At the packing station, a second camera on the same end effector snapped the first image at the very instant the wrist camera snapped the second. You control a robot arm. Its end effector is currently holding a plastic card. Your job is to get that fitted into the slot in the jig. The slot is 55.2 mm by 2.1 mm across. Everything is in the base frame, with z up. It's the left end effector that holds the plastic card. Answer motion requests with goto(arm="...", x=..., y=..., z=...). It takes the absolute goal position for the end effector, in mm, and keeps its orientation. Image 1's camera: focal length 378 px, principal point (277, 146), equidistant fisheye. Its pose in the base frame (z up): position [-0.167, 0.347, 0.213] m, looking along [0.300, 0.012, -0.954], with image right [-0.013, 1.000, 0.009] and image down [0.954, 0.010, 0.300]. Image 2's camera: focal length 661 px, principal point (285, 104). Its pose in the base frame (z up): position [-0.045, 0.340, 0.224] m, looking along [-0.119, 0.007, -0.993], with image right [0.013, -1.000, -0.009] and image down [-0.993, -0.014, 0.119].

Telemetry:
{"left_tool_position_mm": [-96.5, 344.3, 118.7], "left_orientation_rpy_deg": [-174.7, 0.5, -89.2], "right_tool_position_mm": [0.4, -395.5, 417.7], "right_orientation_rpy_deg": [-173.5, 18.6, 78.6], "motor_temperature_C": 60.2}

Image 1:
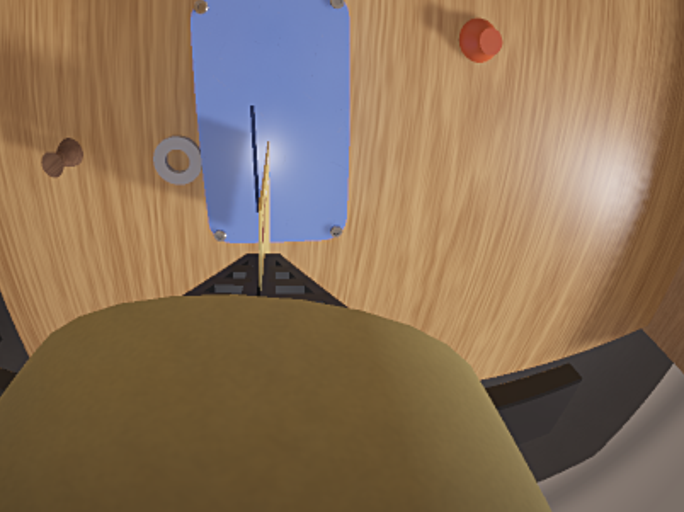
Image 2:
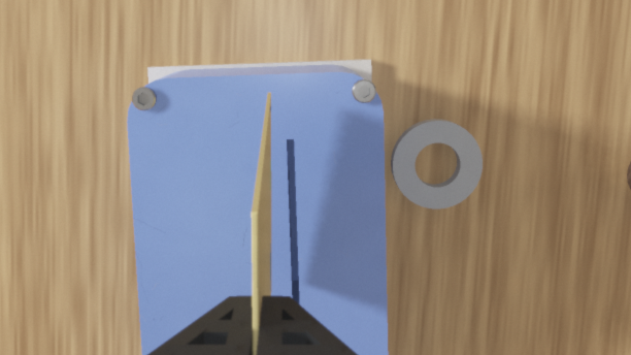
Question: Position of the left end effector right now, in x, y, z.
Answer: [-96.5, 344.3, 118.7]

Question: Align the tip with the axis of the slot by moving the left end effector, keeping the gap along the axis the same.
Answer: goto(arm="left", x=-111.4, y=337.6, z=118.7)

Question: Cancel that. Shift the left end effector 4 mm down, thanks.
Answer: goto(arm="left", x=-96.5, y=344.3, z=114.7)
